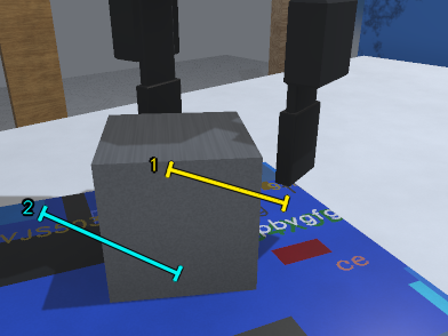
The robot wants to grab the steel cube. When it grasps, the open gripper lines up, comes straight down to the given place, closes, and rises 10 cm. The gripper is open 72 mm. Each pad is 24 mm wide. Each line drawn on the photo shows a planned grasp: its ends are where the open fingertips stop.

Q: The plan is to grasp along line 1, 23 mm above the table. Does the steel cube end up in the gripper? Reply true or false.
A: false
